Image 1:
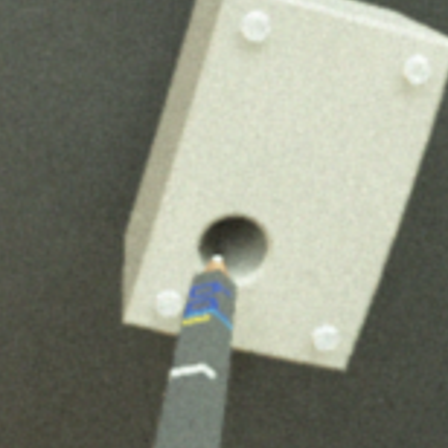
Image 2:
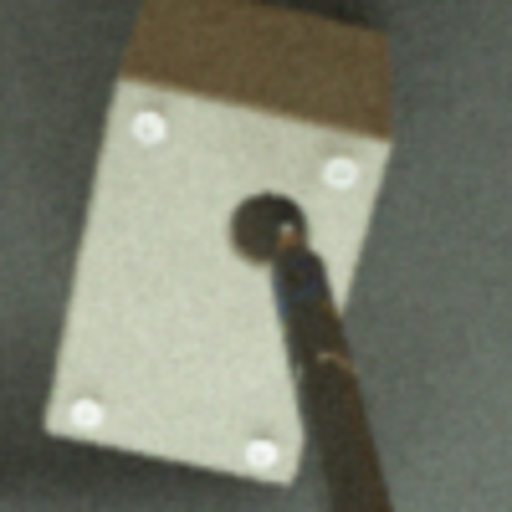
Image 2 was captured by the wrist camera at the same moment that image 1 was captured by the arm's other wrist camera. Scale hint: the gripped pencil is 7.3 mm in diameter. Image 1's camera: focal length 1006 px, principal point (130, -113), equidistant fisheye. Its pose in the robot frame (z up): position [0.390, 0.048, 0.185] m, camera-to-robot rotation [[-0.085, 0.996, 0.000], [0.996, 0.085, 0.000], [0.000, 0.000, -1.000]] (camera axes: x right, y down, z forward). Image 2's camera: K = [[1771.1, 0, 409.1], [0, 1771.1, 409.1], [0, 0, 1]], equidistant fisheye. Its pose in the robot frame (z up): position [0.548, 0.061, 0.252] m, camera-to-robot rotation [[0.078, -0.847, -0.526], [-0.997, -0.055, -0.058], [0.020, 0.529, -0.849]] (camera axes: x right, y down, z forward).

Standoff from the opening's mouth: 1.5 mm
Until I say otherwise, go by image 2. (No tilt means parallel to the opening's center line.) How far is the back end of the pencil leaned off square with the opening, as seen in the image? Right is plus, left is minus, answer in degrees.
8°
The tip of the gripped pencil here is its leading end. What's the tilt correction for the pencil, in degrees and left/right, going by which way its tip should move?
8° right
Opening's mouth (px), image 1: (233, 250)
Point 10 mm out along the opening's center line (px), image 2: (264, 263)
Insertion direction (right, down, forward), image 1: [0.00, 0.00, 1.00]
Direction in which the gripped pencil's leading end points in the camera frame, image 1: [0.14, -0.02, 0.99]
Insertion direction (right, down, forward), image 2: [-0.02, -0.53, 0.85]
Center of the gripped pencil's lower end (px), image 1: (217, 259)
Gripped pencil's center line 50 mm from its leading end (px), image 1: (187, 433)
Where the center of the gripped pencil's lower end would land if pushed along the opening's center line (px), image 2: (287, 223)
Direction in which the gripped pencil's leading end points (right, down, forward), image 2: [-0.16, -0.51, 0.85]
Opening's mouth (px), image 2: (268, 229)
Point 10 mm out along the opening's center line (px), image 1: (240, 274)
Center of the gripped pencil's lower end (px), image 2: (286, 228)
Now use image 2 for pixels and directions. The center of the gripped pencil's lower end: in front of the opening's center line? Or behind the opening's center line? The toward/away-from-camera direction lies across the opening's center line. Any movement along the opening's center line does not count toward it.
In front
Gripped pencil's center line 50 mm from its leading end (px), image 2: (334, 422)
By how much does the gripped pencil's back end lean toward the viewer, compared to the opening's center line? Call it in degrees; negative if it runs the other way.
2
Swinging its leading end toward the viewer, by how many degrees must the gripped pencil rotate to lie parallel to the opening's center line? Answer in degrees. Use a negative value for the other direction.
2
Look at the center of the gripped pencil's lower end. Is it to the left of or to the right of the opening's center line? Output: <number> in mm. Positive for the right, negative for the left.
2.4
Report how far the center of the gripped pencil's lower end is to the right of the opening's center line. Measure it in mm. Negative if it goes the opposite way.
2.4
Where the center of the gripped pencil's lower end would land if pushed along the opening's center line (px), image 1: (216, 255)
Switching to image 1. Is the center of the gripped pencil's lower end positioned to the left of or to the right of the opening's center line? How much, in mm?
Left, 2.7 mm
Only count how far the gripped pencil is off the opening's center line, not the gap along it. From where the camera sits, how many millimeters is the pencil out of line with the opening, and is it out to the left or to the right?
2.7 mm, to the left
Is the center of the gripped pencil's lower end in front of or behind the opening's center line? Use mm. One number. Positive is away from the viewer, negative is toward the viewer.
0.2
